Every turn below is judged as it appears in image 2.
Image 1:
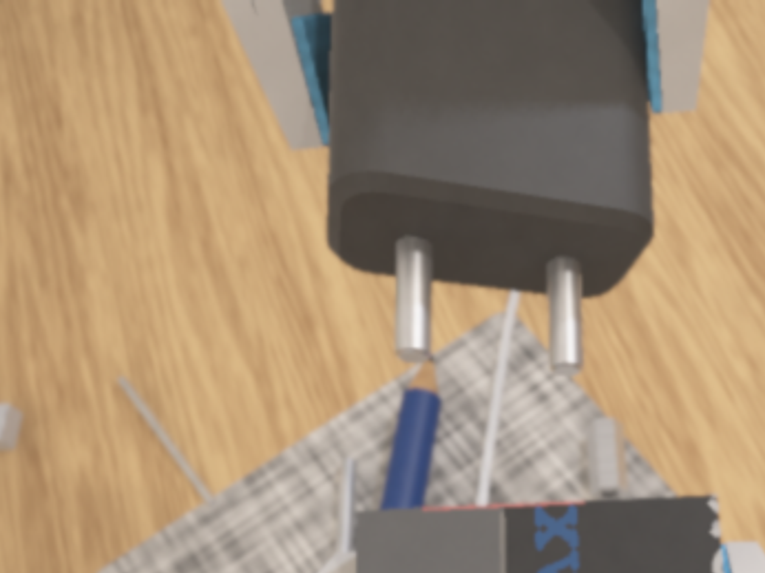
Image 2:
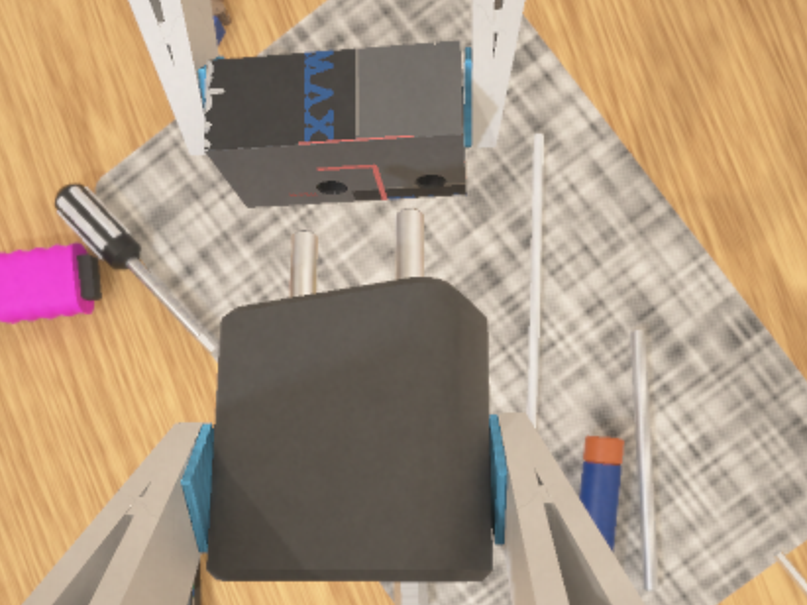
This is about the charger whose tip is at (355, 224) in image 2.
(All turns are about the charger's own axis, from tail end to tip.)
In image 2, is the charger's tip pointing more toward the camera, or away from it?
away

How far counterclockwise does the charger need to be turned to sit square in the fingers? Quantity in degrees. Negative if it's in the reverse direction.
-22.9

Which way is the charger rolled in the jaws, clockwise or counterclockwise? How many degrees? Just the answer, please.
counterclockwise, 22.9 degrees
